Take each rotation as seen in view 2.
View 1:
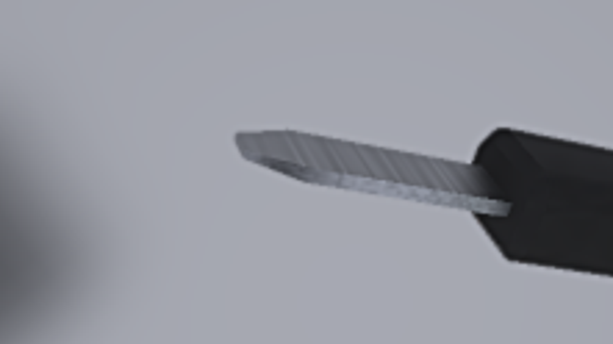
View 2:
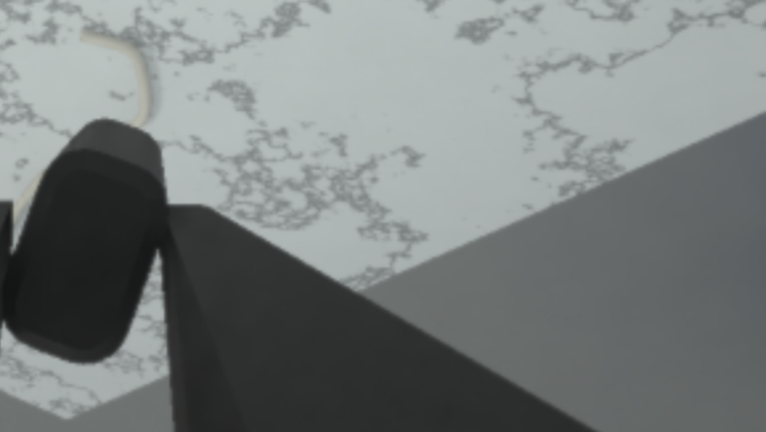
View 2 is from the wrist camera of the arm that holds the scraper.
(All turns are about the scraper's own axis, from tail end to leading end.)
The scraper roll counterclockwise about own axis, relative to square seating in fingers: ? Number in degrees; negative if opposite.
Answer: -19
